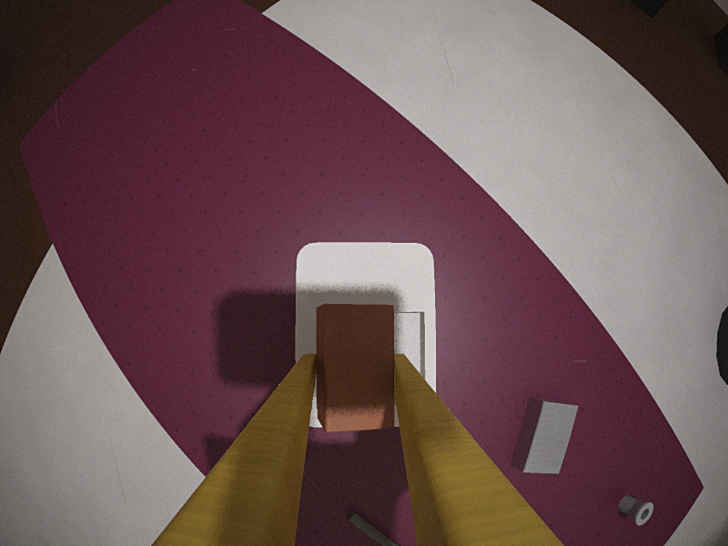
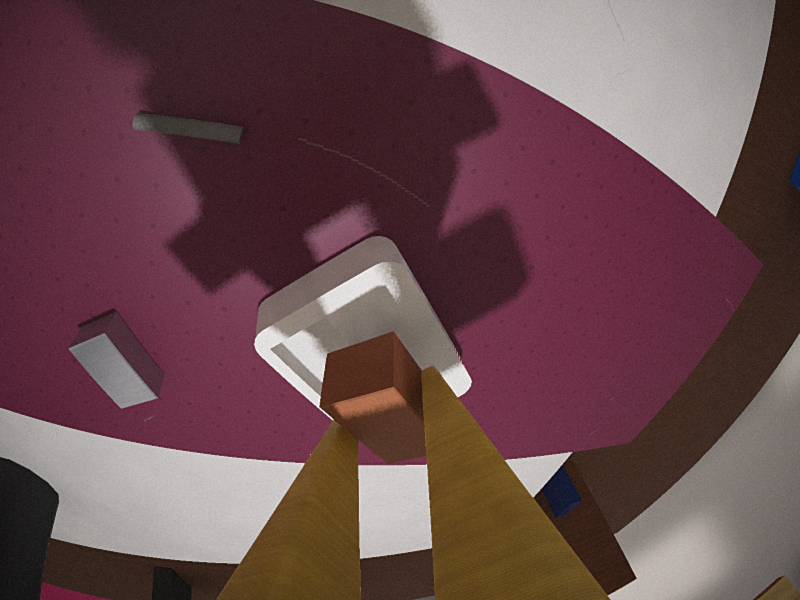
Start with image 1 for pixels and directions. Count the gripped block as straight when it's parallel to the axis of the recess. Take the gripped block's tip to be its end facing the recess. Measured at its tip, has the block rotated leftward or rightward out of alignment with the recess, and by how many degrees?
Leftward, 14°
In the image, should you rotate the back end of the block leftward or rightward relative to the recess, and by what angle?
Leftward, 14°
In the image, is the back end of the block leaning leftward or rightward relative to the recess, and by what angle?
Rightward, 14°
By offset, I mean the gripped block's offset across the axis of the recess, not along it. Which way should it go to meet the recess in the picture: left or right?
Right
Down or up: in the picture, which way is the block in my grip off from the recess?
up
